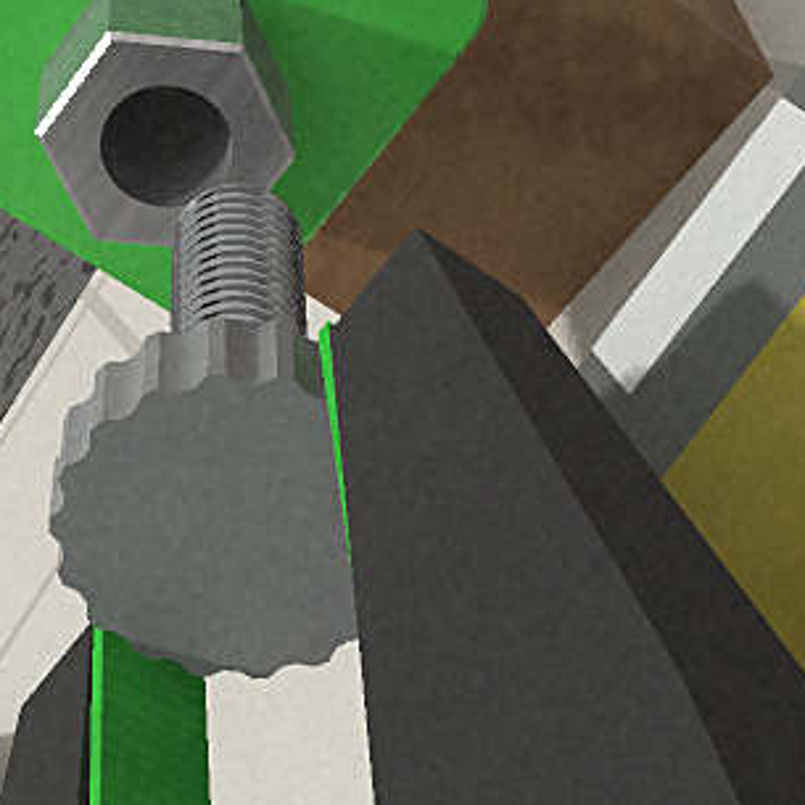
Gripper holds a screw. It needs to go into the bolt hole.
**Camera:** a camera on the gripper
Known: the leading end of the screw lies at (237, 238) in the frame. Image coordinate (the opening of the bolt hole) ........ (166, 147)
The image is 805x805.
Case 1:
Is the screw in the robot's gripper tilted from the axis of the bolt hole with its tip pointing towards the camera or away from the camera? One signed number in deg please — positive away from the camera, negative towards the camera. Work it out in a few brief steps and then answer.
If it were straight, the screw would be seen about 27° from end-on
It's seen about 29° from end-on
Its tail end leans 29 - 27 = 2° away from the camera, so its tip points towards the camera
Final answer: -2
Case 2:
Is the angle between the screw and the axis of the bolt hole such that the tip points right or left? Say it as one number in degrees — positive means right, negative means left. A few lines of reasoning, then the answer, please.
Tip at (237, 238)
30 mm back along its center line: (240, 529)
If it were straight, that would be at (250, 514)
The difference has a component of 10.9 px left
At about 19.82 px/mm, that's 10.9 / 19.82 = 0.5 mm
Its tail end leans asin(0.5 / 30) = 1° that way, so its tip points right
Final answer: 1
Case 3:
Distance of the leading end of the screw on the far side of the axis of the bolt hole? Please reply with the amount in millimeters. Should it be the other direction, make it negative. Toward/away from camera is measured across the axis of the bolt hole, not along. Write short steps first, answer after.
Tip at (237, 238), bolt hole at (166, 147)
Gap along the axis ≈ 7.1 mm
Pushed straight in, it lands at (235, 186)
Its miss has a component of 40.0 px away from the camera
Scale that way ≈ 14.5 px/mm
Offset = 40.0 / 14.5 = 2.8 mm
Final answer: 2.8
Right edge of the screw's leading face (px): (300, 238)
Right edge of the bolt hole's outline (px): (232, 147)
